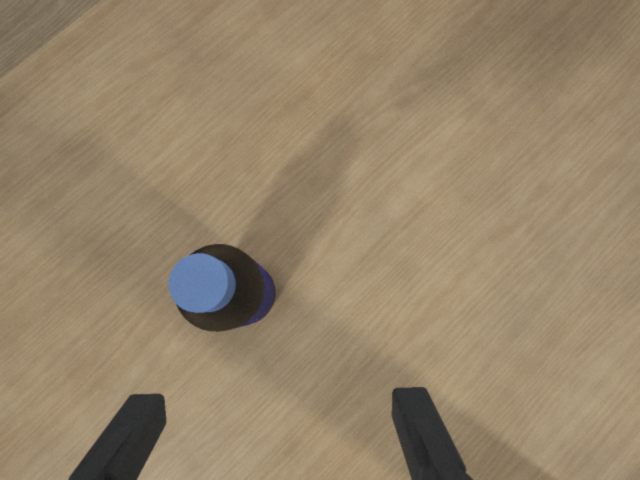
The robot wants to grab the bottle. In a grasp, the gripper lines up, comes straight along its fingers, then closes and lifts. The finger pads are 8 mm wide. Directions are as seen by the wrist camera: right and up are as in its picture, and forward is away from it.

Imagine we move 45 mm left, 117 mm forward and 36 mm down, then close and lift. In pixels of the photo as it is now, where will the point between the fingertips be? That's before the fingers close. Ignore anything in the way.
(219, 390)

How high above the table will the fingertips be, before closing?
95 mm

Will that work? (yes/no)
no
